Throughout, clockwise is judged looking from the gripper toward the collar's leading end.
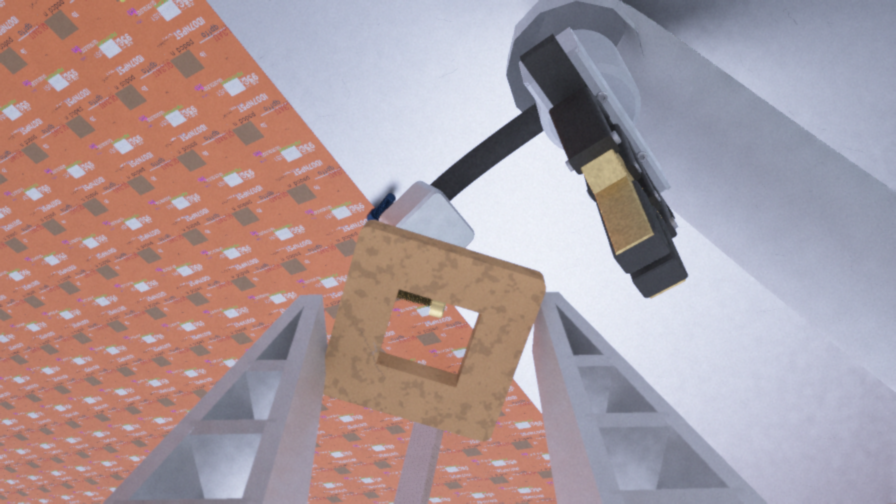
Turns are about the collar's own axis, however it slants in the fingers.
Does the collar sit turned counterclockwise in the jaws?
No
